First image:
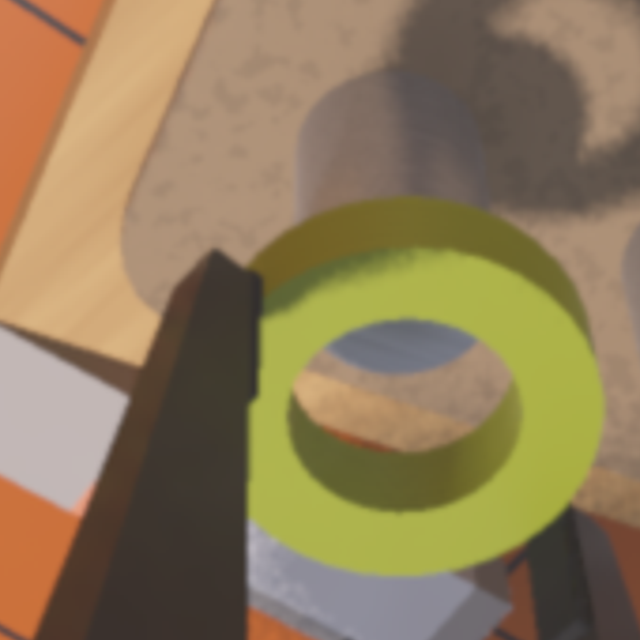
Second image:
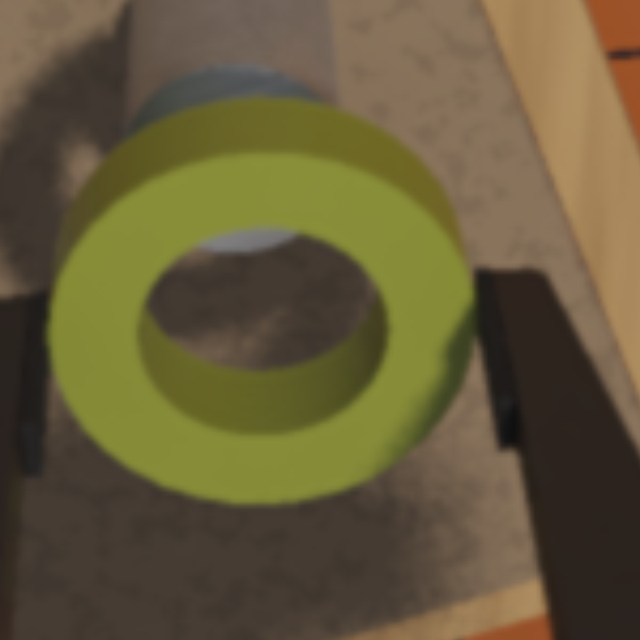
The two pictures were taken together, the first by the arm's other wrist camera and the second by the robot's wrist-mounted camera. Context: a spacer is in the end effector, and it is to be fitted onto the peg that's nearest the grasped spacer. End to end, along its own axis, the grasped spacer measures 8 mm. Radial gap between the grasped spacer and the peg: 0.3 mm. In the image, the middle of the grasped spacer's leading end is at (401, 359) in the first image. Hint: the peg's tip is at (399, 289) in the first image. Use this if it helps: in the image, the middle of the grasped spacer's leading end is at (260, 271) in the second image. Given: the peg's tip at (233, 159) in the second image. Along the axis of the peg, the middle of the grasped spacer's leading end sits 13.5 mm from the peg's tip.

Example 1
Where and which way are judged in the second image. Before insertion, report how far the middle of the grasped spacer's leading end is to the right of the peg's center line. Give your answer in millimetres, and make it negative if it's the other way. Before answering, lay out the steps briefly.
Leading end at (260, 271), peg at (233, 159)
Gap along the axis ≈ 13.5 mm
Pushed straight on, it lands at (256, 172)
Its miss has a component of 22.0 px to the right
Scale that way ≈ 12.5 px/mm
Offset = 22.0 / 12.5 = 1.8 mm
Final answer: 1.8
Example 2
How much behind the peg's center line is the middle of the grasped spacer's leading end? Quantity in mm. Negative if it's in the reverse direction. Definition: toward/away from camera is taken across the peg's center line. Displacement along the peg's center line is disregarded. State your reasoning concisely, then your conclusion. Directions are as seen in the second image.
The second image: leading end at (260, 271), peg at (233, 159)
The first image: leading end at (401, 359), peg at (399, 289)
Let g be the gap along the axis, d the offset away from the second image's camera, and s the offset to the right in the second image
s ≈ 1.8 mm
In the second image it looks 8.4 mm out along the axis: 0.54 g + 0.84 d - 0.01 s = 8.4
In the first image it looks 5.6 mm out along the axis: 0.55 g - 0.57 d - 0.61 s = 5.6
Solving: g = 13.5 mm, d = 1.3 mm
Final answer: 1.3
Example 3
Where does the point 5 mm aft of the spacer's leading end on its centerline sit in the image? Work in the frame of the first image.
(403, 396)
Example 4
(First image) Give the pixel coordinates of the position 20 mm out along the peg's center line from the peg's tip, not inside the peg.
(410, 430)
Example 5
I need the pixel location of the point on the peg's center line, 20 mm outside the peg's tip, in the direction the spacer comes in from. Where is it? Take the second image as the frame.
(237, 310)
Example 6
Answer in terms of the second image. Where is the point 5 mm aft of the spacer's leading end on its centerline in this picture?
(262, 311)
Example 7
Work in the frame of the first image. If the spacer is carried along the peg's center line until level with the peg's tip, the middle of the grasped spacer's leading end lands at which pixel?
(394, 268)
